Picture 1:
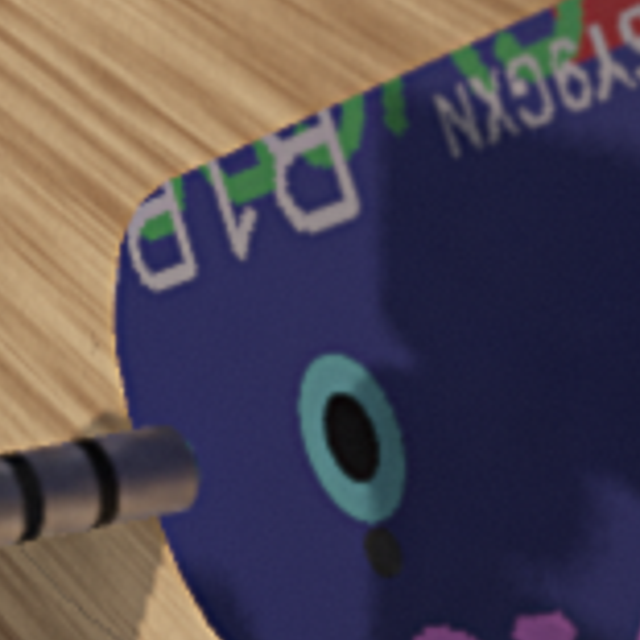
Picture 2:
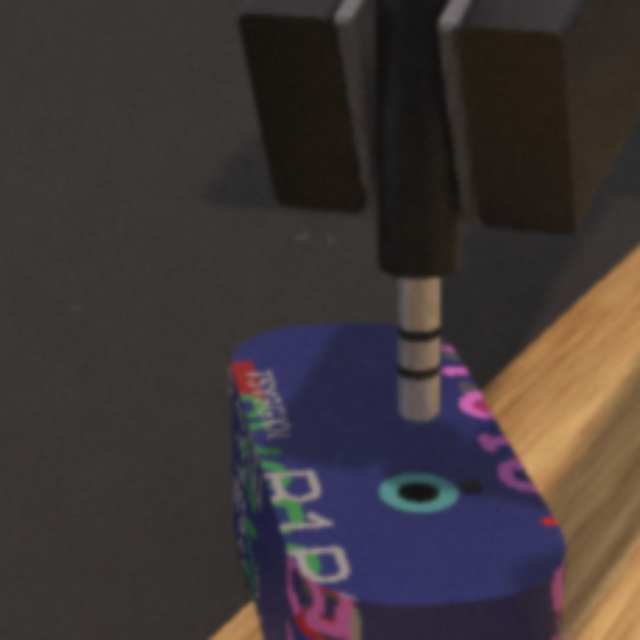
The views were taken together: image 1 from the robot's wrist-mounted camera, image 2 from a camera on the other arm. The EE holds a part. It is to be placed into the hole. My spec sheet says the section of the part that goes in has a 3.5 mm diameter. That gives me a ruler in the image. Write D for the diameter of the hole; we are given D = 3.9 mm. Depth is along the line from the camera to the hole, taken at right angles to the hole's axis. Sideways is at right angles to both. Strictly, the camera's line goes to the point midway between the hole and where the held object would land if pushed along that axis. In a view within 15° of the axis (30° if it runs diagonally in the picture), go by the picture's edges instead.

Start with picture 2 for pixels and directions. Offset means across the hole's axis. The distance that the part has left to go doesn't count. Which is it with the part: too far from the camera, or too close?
Too close to the camera, 0.7 mm.

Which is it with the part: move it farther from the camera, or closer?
Move it farther from the camera, 0.7 mm.

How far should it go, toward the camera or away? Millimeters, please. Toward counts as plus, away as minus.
-0.7 mm

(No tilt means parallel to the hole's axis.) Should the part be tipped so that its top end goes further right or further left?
right
